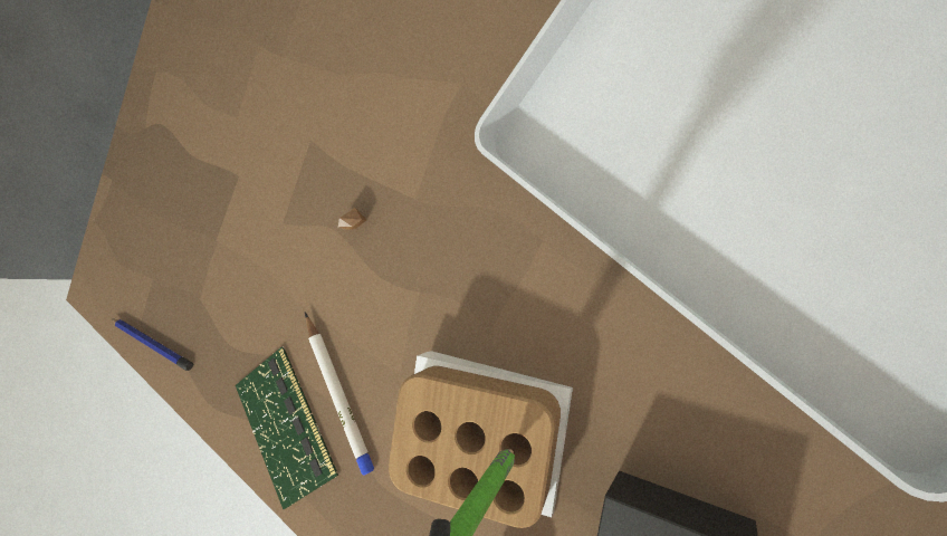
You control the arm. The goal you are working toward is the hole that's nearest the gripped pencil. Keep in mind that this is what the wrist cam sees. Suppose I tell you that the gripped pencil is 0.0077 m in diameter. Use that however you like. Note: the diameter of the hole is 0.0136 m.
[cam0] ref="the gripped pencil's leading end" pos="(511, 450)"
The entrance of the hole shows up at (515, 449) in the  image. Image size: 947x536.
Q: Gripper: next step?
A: It's lined up and straight, so slide it straight in.
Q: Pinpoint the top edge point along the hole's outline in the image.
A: (515, 433)
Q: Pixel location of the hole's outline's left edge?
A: (500, 447)
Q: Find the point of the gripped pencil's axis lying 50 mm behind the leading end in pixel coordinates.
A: (478, 502)
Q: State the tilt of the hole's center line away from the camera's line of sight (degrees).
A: 23°
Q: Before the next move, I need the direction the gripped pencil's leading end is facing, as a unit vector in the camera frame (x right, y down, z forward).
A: [0.30, 0.01, 0.95]
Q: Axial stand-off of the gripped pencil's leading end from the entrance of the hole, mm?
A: 2.7 mm
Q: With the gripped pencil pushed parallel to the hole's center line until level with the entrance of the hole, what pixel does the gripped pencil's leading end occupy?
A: (512, 448)
